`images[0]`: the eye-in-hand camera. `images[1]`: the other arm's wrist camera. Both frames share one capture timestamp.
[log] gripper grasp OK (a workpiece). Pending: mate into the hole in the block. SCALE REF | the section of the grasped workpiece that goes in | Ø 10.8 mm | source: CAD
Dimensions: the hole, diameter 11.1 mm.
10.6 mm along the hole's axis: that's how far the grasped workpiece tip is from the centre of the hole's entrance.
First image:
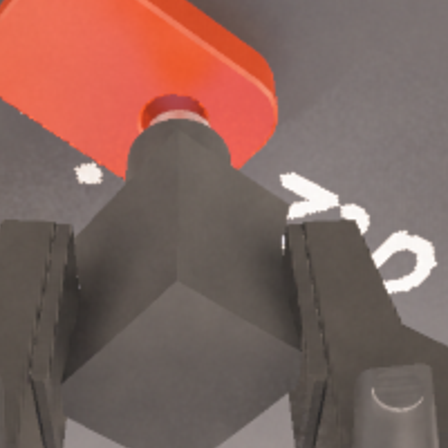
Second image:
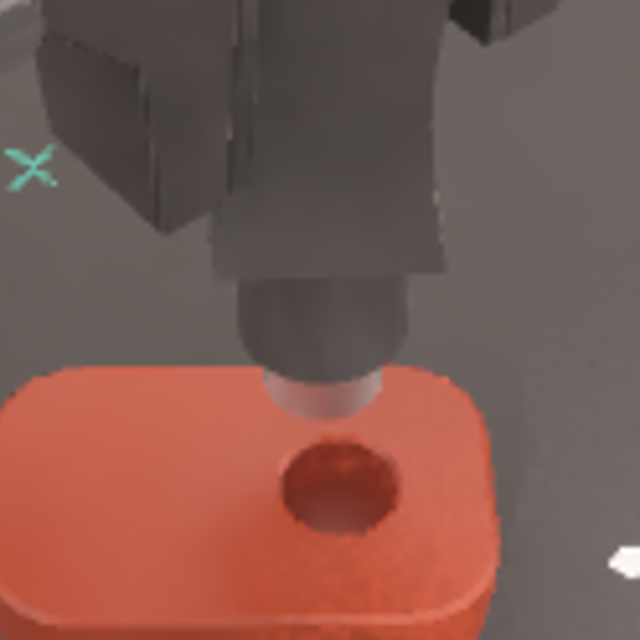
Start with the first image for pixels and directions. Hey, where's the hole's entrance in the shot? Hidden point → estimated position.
(173, 124)

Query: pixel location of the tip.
(179, 139)

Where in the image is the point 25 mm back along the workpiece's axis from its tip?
(179, 234)

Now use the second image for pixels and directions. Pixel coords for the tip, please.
(322, 380)

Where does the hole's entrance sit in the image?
(338, 483)

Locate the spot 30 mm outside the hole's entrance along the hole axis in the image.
(358, 269)

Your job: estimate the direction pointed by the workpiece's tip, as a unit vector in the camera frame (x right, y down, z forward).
[0.04, 0.60, 0.80]

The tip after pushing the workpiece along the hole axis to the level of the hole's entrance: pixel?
(317, 449)

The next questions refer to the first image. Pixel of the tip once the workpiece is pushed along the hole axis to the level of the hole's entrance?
(180, 102)

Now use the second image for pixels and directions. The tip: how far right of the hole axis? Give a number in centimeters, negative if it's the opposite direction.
-0.23

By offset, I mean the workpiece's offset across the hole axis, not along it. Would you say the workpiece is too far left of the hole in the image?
Yes

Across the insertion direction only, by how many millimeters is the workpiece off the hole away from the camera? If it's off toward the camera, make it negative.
+3.9 mm

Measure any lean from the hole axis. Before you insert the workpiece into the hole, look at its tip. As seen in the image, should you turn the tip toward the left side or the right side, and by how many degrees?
The left side, 3 degrees

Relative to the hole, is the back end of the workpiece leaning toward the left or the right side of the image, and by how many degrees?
Toward the left side, 3 degrees

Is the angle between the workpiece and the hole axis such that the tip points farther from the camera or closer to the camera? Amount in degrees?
5° closer

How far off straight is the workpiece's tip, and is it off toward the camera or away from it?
5°, toward the camera
